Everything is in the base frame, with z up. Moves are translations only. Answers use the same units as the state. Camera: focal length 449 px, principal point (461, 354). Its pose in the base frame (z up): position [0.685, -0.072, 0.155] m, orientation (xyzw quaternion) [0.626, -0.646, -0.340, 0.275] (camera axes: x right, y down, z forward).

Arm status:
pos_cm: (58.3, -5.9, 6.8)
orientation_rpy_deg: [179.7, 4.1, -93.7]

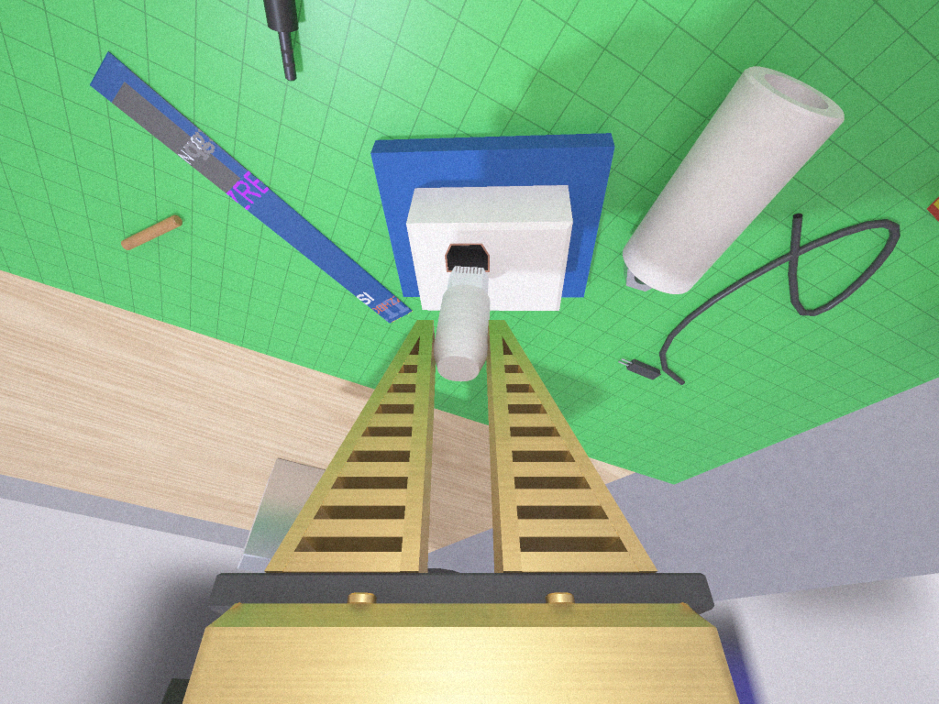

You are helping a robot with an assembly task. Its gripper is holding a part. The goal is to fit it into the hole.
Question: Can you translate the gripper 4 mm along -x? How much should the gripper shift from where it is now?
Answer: (-0.4, 0.0, 0.0)
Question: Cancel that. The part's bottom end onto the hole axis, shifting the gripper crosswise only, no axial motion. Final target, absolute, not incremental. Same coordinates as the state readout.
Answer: (58.7, -5.8, 6.8)
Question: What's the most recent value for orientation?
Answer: [179.7, 4.1, -93.7]
